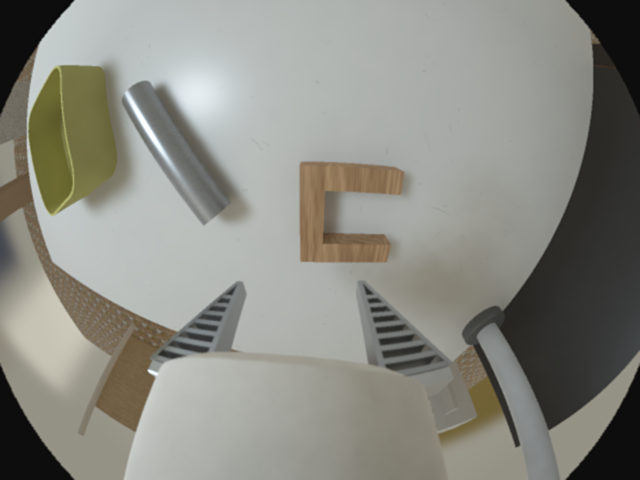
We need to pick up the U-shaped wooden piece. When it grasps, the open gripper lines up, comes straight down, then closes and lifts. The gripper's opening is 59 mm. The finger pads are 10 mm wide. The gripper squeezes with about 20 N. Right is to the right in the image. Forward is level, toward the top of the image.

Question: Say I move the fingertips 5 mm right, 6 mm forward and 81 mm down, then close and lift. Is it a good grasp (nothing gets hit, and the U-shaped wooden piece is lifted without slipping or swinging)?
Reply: Yes
